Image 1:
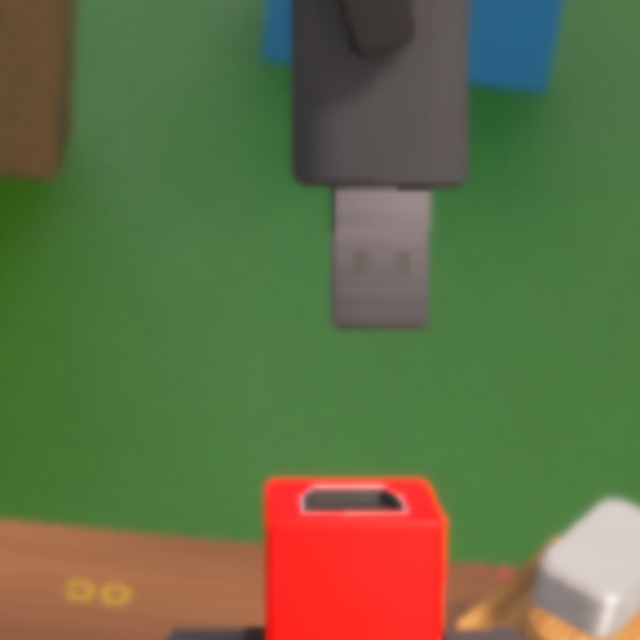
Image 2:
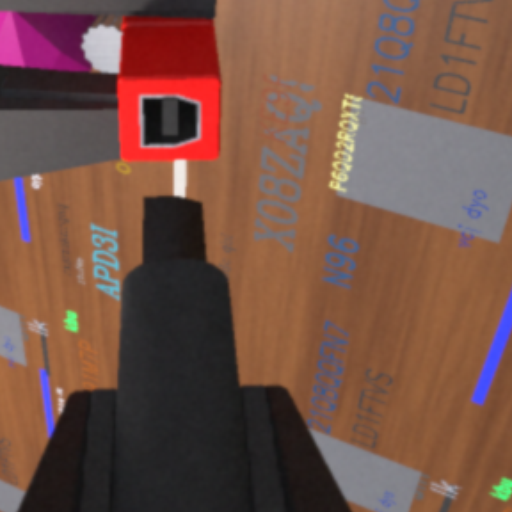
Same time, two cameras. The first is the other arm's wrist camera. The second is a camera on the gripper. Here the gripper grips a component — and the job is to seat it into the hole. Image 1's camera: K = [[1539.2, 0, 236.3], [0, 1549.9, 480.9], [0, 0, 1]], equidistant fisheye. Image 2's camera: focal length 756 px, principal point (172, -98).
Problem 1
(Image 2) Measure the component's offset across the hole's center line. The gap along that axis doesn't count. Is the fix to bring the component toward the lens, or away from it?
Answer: Toward the lens, 1.9 mm.
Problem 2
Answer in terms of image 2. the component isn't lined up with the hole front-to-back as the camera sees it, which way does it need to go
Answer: forward, toward the camera
